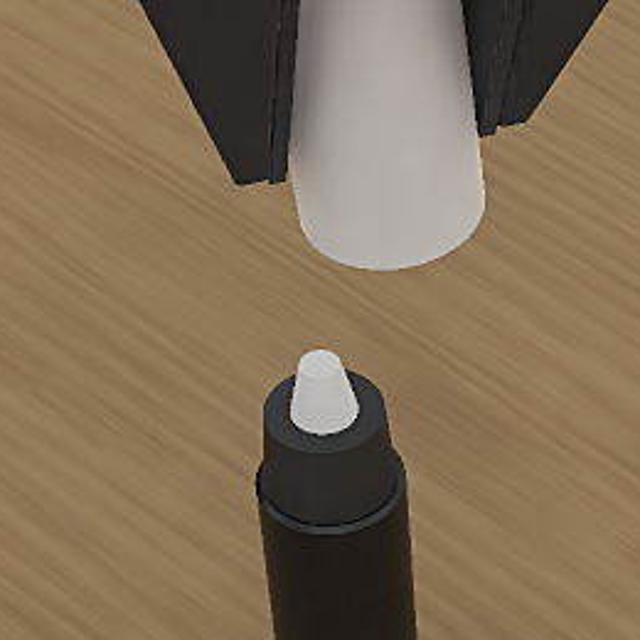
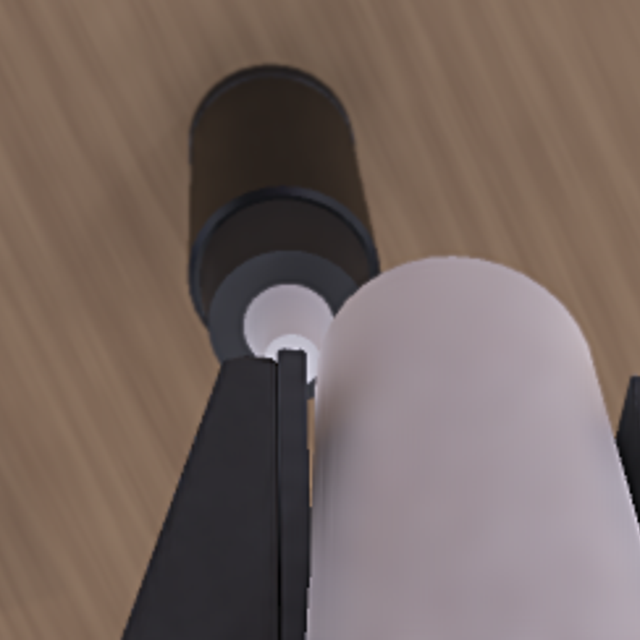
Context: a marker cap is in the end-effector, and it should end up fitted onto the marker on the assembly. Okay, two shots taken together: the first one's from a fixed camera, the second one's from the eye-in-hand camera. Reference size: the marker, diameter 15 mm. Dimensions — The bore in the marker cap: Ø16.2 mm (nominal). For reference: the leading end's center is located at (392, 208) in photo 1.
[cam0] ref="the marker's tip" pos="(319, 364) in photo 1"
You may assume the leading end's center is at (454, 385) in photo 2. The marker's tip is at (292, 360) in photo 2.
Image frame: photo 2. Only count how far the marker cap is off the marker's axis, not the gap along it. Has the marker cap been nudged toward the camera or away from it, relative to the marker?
Toward it
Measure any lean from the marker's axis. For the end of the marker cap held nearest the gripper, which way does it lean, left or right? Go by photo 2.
left
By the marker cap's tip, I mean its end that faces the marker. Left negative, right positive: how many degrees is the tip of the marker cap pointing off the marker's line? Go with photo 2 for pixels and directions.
3.7°
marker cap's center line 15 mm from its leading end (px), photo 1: (375, 95)
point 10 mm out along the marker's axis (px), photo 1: (313, 294)
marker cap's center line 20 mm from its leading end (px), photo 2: (469, 516)
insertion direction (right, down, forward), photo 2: [0.09, -0.19, 0.98]
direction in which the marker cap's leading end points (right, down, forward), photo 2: [0.16, -0.17, 0.97]
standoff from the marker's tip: 14.4 mm
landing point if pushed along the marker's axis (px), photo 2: (432, 307)
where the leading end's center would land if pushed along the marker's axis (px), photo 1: (399, 309)
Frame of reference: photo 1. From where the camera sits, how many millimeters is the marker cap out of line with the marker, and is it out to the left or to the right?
9.1 mm, to the right
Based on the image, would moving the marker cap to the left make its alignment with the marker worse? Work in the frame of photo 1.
No
